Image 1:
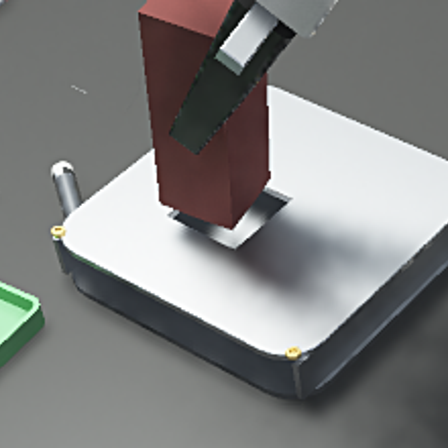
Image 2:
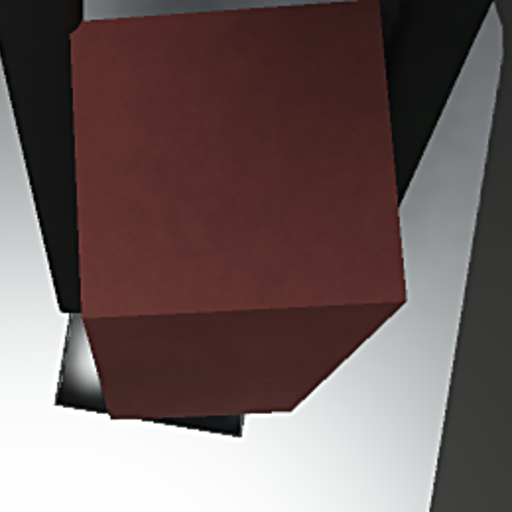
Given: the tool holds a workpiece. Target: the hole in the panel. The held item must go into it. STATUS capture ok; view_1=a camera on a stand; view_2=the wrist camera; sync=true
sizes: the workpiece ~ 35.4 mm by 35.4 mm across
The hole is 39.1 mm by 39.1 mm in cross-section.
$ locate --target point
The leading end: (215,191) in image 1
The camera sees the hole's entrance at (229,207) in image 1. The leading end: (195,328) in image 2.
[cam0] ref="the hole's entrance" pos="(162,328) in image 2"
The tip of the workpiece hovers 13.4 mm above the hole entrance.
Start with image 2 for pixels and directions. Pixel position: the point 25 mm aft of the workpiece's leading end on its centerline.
(201,300)

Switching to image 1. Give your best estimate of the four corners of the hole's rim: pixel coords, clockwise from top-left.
(167,215), (225,168), (291,198), (234,248)

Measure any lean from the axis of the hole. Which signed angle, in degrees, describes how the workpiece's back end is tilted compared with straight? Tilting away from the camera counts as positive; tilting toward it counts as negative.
-5°

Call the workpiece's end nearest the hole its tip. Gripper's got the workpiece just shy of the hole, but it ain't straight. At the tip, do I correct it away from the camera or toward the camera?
Toward

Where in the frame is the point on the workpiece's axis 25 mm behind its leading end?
(212,147)

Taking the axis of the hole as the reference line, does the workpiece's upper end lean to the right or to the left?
Right

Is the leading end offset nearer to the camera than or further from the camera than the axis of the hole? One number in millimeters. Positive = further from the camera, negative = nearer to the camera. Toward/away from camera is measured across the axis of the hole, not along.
-4.5

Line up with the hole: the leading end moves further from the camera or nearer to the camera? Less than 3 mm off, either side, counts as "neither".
Further

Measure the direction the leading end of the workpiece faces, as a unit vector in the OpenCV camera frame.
[-0.05, 0.58, 0.81]

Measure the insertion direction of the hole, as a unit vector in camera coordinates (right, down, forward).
[0.05, 0.63, 0.77]

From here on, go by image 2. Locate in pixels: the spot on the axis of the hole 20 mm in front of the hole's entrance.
(162,320)

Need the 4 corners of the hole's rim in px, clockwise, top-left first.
(87,223), (269,252), (239,435), (56,403)

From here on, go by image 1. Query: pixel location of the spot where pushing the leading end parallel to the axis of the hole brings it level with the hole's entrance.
(220,215)

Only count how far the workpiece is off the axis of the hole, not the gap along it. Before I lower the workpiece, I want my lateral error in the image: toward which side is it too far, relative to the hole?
The left.

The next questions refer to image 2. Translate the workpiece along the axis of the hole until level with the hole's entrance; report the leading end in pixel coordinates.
(193,333)

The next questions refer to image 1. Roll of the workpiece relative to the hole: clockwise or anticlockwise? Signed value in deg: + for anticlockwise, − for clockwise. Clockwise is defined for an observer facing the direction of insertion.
+13

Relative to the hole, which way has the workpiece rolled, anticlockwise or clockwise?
Anticlockwise

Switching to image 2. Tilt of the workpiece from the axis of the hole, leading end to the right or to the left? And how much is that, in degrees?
Left, 1°

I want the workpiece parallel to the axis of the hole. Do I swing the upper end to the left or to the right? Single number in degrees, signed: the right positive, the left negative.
-1
